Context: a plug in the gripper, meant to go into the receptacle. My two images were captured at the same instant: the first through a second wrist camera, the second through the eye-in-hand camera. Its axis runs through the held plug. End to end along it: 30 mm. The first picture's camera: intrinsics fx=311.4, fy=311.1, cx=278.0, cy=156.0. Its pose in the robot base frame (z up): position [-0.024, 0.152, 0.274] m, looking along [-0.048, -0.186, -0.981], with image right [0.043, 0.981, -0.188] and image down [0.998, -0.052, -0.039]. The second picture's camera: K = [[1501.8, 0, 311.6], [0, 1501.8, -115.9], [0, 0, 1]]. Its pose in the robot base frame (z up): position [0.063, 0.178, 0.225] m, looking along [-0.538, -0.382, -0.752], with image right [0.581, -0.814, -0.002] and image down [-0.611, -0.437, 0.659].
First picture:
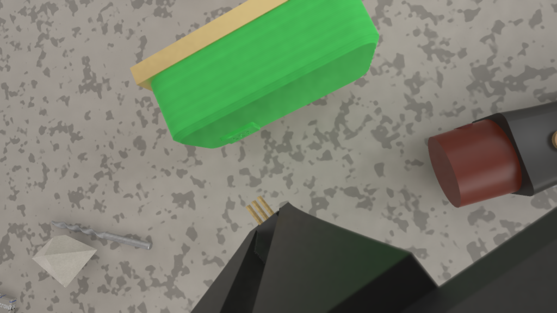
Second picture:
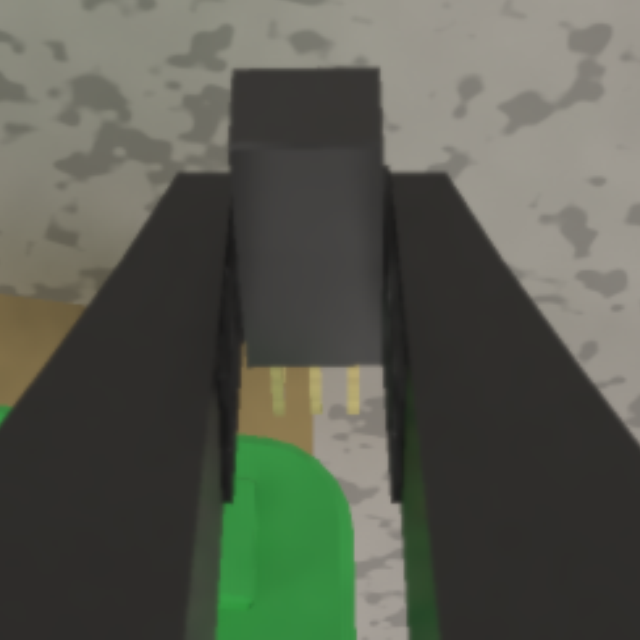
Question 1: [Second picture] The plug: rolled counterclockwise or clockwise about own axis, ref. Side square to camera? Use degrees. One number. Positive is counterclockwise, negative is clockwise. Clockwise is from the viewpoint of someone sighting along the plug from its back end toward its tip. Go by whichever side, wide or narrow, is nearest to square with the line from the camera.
-2

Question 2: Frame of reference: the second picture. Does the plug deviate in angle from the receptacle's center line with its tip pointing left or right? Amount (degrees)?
right, 14 deg

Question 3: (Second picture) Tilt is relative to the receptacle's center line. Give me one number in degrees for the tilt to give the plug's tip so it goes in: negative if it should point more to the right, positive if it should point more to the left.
+14°

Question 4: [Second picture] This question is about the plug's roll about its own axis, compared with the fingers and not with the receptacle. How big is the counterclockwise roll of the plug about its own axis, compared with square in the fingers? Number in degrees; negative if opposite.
0
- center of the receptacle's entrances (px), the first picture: [241, 135]
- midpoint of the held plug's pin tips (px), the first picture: [253, 201]
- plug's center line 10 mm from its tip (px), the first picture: [271, 224]
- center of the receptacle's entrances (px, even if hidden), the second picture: [179, 529]
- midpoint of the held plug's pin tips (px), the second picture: [316, 393]
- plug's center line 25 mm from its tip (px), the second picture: [307, 158]
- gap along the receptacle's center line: 22.3 mm
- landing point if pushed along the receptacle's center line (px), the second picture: [250, 538]
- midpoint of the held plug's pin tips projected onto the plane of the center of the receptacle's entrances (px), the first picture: [227, 142]

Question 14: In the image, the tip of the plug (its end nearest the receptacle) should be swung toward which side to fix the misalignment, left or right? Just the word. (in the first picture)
right
